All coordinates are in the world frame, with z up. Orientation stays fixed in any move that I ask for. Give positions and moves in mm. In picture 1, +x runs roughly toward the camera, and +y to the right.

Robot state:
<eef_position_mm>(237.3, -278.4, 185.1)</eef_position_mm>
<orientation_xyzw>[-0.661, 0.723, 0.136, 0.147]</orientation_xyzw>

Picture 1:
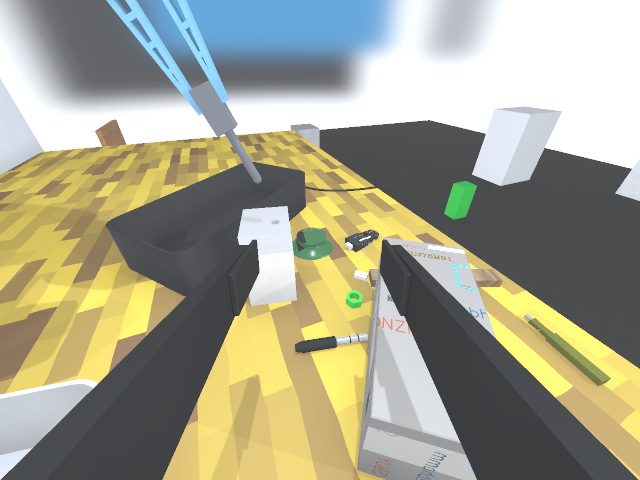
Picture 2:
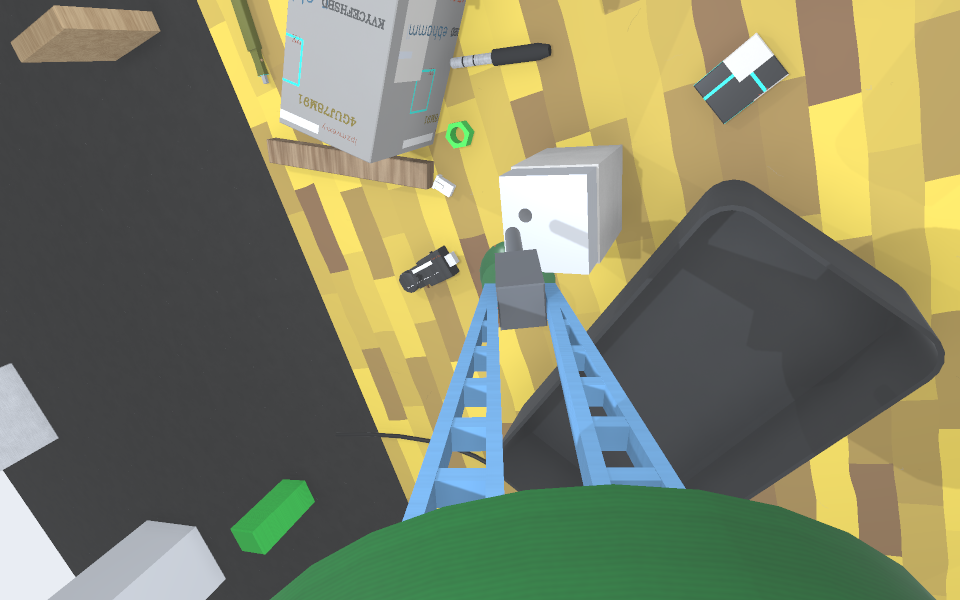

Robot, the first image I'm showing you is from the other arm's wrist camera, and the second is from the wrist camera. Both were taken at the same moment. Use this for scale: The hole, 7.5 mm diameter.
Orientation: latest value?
[-0.661, 0.723, 0.136, 0.147]
